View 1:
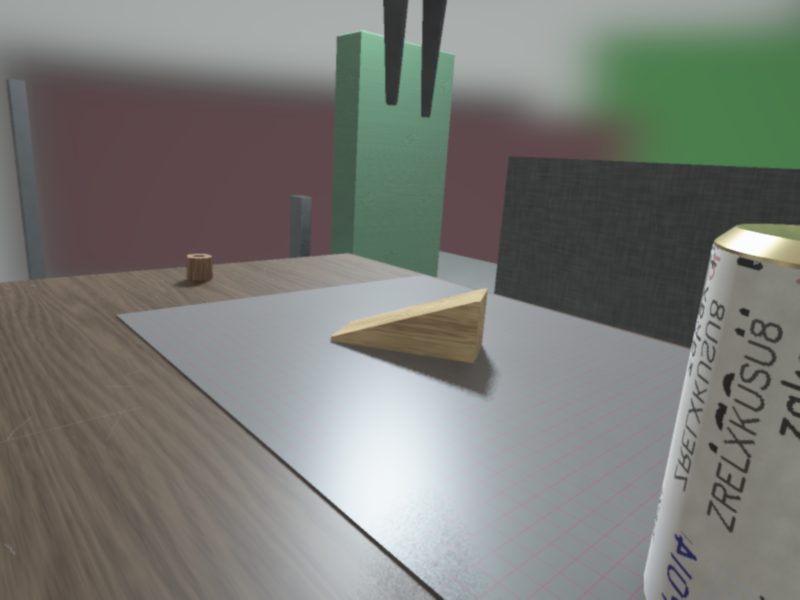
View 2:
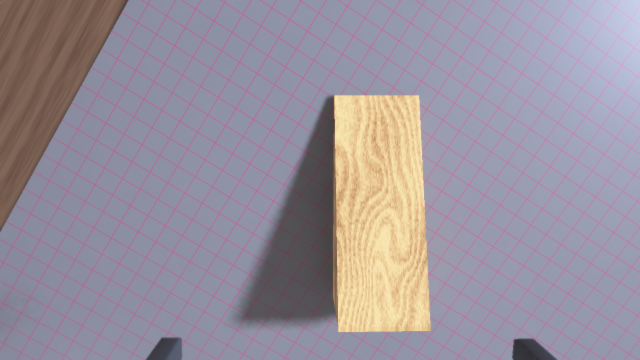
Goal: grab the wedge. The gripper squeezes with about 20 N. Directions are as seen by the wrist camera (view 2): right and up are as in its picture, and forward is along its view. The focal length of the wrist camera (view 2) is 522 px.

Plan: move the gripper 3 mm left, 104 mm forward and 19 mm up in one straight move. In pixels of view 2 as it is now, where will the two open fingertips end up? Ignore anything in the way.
[242, 216] and [408, 218]

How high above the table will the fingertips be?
42 mm

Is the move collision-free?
Yes.
